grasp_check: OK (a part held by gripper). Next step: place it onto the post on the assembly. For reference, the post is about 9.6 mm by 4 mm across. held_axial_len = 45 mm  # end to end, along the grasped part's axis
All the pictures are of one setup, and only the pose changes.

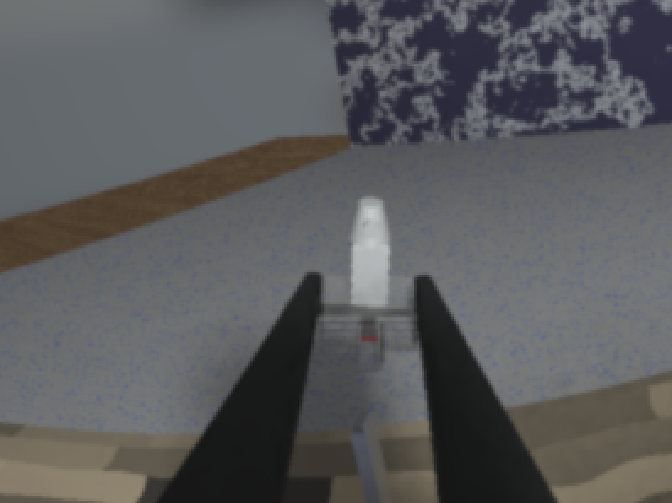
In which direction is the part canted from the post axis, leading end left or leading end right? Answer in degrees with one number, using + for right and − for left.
-11
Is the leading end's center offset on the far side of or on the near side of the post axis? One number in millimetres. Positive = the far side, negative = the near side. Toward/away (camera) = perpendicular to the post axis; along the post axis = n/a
13
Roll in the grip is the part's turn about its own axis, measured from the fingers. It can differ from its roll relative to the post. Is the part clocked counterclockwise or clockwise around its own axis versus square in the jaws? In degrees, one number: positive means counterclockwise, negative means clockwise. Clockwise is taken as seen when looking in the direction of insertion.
3

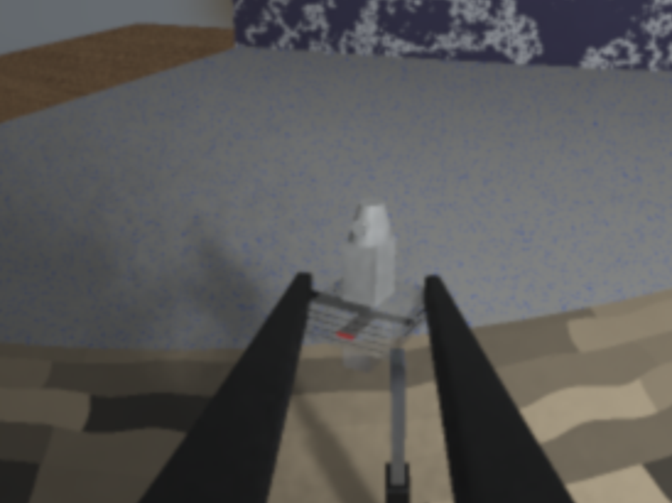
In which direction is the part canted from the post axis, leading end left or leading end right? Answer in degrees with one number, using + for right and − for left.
-3
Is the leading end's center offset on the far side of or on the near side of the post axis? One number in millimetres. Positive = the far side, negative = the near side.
-3
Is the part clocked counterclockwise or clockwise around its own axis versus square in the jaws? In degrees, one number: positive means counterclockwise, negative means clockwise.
-26

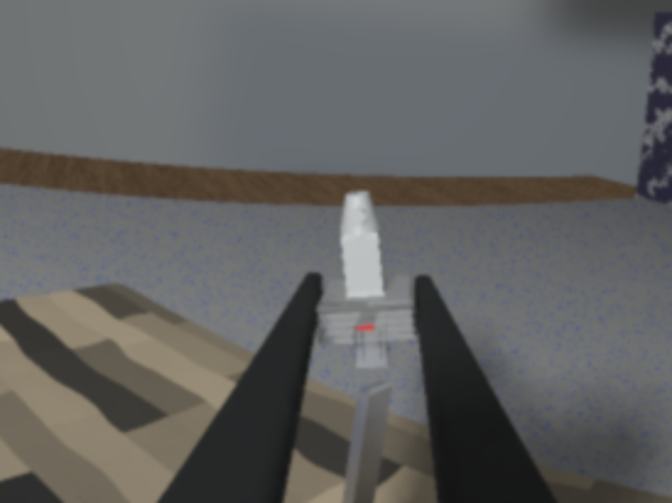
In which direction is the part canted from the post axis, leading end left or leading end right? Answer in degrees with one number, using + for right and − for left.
12
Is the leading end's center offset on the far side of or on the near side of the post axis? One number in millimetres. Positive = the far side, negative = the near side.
-1
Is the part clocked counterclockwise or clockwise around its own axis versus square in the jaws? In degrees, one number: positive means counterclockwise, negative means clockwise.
-3

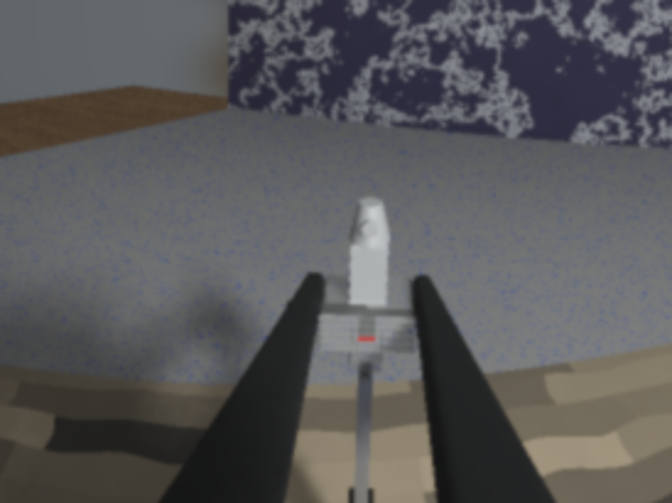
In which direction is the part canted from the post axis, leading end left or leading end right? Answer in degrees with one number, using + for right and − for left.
0
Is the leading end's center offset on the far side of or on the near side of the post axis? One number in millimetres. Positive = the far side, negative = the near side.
0
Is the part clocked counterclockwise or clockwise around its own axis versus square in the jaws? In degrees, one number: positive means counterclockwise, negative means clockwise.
0

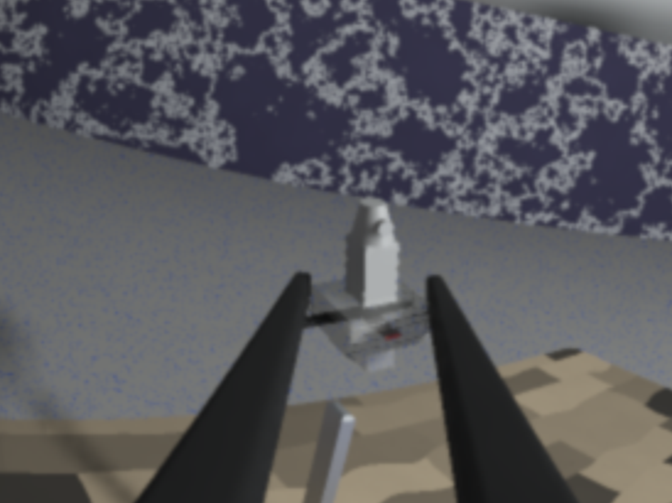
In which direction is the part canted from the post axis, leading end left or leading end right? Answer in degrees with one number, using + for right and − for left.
10
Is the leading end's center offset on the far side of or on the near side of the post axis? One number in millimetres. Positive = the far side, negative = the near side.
3
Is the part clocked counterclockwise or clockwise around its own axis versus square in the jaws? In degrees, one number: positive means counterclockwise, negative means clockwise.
28

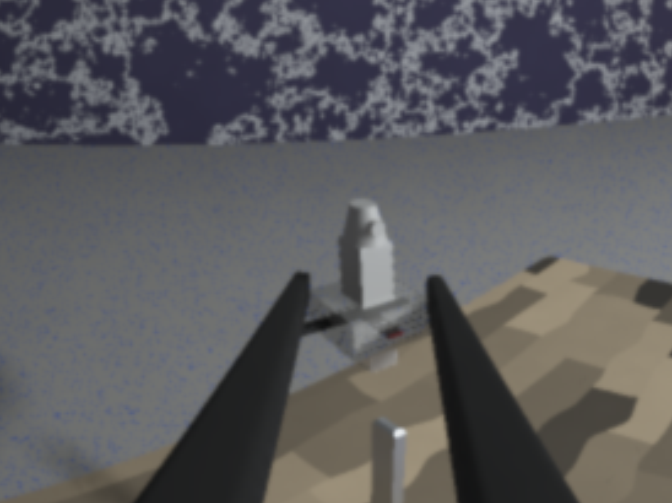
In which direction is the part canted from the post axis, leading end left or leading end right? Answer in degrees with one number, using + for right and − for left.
3
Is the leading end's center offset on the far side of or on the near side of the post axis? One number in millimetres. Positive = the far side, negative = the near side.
6
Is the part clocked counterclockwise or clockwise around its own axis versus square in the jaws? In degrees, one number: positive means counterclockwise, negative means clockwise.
32

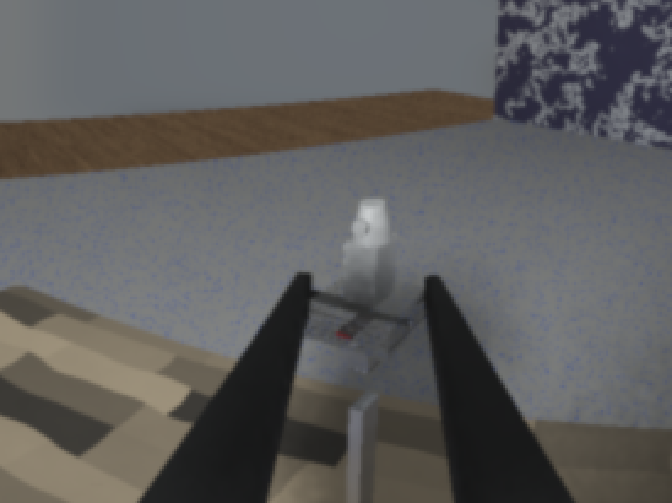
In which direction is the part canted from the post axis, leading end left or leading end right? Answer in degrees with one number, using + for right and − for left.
0
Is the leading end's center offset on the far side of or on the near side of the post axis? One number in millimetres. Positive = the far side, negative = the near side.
0
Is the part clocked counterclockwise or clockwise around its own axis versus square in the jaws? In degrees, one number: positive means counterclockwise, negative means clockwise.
-27

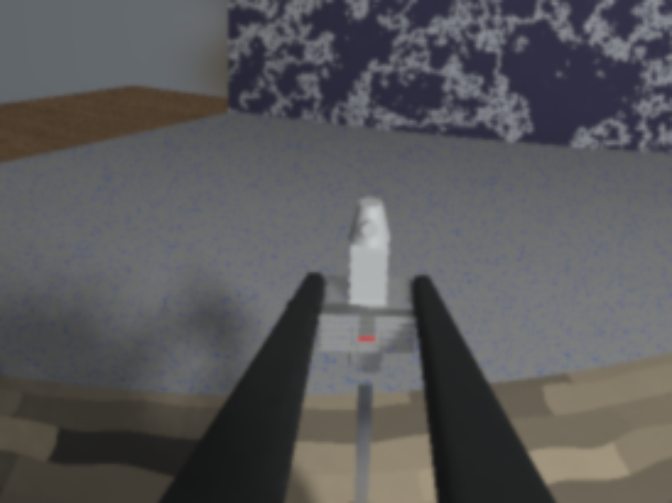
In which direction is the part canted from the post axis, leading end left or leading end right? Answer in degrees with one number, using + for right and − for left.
0
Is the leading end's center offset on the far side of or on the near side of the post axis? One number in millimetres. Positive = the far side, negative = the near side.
0
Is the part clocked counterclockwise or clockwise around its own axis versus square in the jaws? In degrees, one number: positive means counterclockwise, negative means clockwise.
0
